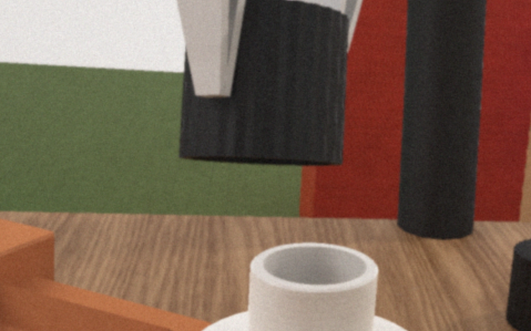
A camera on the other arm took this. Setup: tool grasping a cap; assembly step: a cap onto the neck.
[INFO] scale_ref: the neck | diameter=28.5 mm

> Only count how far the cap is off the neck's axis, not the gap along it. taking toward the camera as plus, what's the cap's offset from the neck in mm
+6 mm
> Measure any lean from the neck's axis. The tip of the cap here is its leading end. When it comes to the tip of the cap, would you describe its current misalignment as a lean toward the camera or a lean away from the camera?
Toward
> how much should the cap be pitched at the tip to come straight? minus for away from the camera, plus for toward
-18.3°
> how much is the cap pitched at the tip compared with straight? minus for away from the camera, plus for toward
+18.3°
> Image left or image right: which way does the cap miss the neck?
Image left
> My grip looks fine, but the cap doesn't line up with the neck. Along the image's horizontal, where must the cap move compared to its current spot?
To the right of it.
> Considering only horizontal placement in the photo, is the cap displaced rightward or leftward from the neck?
It's displaced leftward.
